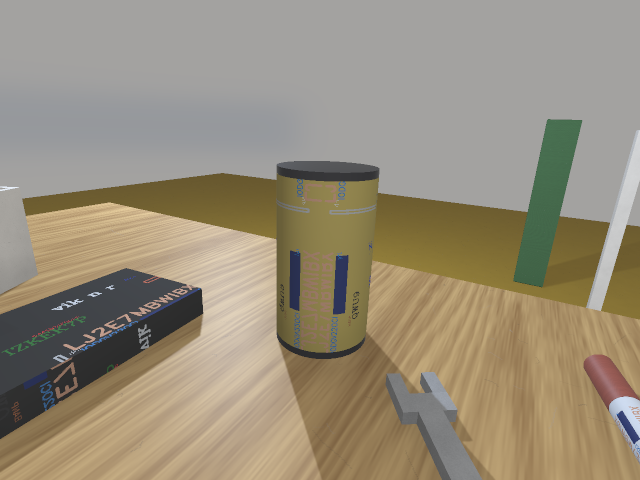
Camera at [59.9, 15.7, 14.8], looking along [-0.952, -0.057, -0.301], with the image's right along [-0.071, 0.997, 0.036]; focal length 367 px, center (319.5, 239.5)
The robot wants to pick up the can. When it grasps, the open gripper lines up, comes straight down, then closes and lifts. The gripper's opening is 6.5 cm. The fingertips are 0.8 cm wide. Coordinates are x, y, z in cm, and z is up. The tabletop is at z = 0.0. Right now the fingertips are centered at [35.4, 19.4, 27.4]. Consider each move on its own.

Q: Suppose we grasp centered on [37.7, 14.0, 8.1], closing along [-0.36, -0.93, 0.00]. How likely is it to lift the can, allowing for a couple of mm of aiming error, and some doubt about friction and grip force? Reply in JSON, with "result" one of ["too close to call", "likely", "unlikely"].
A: {"result": "too close to call"}

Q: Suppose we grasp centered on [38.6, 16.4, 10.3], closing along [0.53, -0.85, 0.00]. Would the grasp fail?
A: Yes.

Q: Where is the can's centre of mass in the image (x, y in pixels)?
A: [324, 255]
